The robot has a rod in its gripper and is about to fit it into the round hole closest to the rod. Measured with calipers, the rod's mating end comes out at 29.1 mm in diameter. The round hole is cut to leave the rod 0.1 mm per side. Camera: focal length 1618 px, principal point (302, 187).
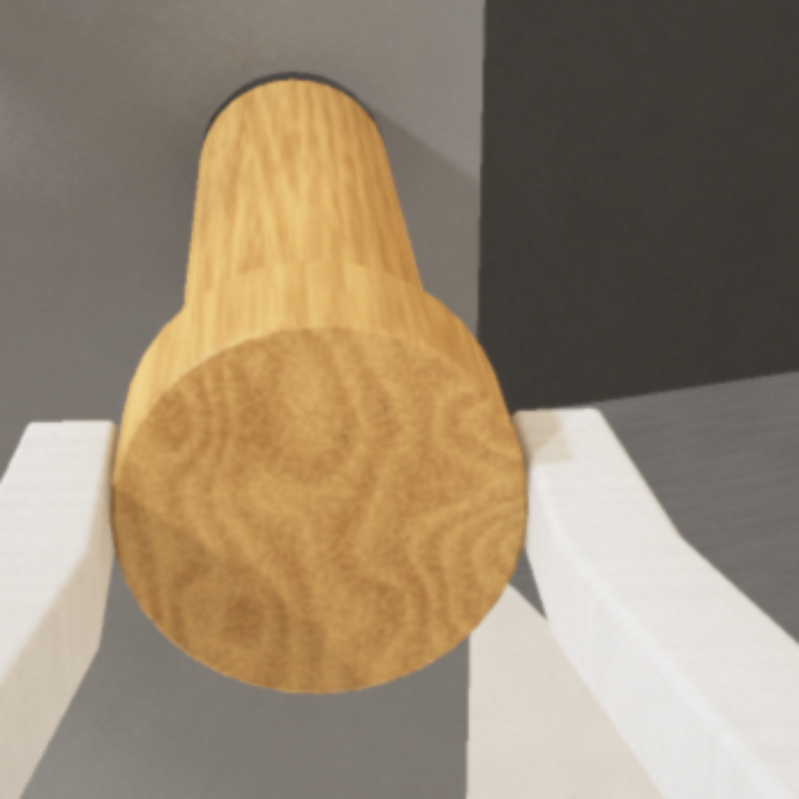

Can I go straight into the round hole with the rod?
Yes. It's lined up and straight, so slide it straight in.
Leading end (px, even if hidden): (293, 167)
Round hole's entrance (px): (292, 162)
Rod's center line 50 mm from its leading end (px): (302, 283)
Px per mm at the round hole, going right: 6.3
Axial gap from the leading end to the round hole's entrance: 3.0 mm
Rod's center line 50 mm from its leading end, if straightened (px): (302, 283)
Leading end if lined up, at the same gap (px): (293, 167)
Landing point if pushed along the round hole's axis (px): (292, 161)
